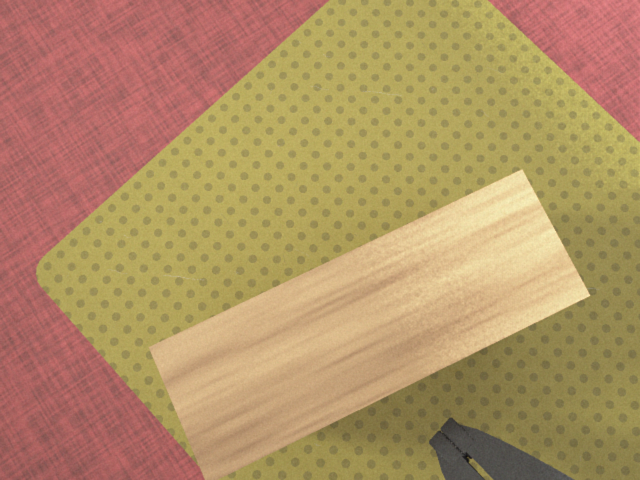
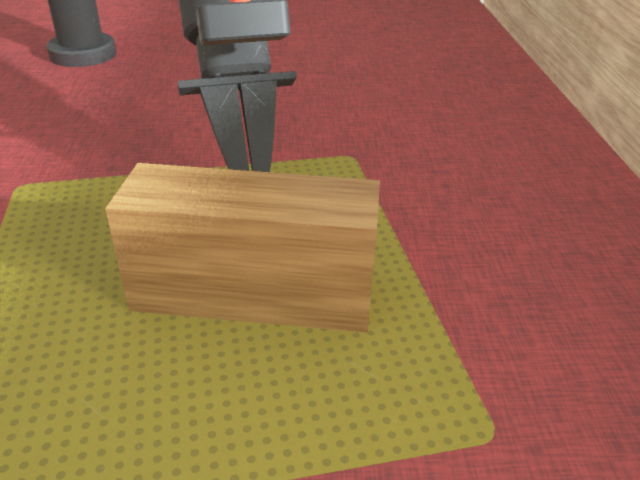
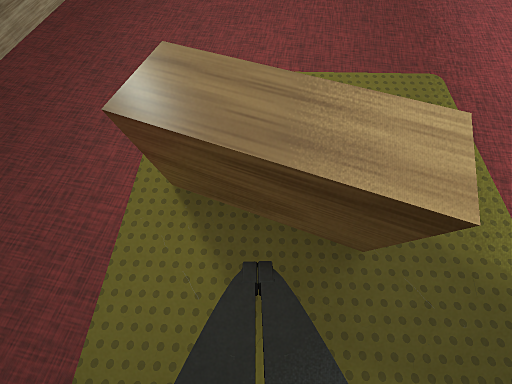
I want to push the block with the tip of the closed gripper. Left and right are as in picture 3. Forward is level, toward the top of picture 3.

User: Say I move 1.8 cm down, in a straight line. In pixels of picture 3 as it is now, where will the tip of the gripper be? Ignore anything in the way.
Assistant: (257, 268)

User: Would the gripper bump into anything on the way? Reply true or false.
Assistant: false
